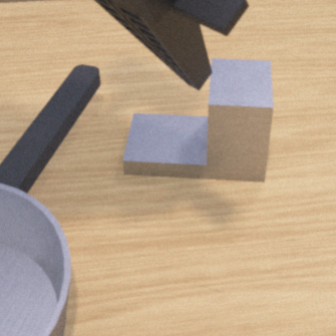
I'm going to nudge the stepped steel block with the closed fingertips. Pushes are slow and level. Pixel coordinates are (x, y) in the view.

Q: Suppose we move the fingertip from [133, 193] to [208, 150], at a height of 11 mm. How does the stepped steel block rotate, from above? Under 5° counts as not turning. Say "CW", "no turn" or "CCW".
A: CW
